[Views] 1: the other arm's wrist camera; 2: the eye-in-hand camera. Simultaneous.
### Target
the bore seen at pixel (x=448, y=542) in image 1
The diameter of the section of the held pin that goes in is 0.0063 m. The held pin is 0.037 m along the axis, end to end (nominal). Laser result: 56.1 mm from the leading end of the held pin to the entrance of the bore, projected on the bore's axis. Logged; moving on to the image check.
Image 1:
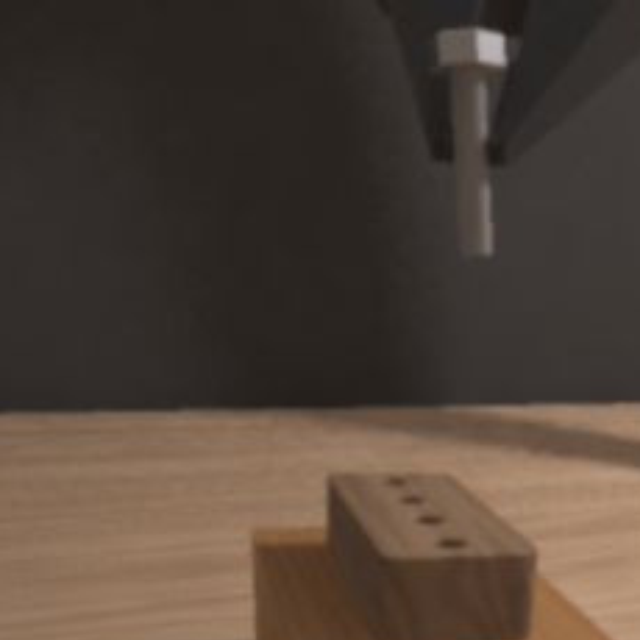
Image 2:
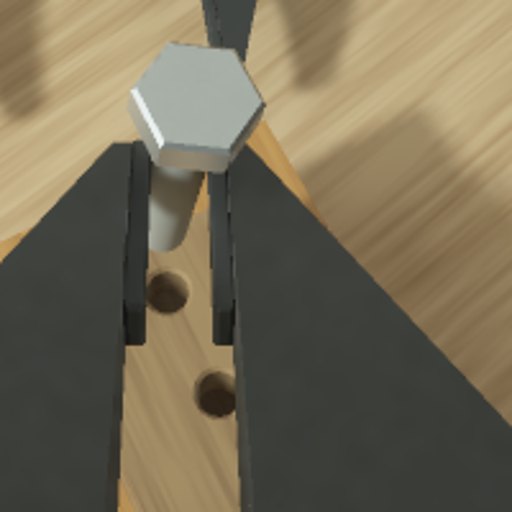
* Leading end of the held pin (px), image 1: x=475, y=254
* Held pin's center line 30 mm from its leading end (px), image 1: x=467, y=78
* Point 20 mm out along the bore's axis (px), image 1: x=453, y=447
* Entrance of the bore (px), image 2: x=167, y=291
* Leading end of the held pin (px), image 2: x=161, y=228
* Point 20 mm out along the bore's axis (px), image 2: x=166, y=245
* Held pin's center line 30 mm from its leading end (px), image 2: x=191, y=122
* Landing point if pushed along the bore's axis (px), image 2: x=165, y=362
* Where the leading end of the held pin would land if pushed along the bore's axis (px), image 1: x=459, y=528
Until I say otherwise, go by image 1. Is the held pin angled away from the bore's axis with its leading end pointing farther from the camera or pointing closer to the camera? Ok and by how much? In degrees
Closer, 1.0°
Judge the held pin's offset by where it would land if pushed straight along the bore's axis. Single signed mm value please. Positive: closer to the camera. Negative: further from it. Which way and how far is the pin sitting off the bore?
-11.3
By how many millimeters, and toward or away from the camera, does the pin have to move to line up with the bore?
11.3 mm toward the camera.
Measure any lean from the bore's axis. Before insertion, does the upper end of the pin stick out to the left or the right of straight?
left
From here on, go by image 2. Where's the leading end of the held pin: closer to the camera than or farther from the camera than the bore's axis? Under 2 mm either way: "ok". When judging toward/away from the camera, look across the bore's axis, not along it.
Closer
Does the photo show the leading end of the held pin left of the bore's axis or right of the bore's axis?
Left
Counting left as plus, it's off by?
0.7 mm
